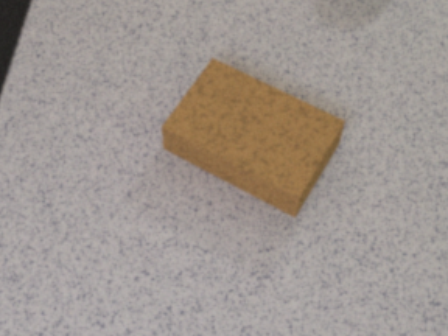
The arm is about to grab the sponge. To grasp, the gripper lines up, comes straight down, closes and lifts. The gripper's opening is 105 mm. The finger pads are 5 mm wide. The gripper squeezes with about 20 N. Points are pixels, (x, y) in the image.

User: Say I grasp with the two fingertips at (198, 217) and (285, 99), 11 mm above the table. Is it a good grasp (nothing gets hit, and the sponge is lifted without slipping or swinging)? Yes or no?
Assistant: Yes
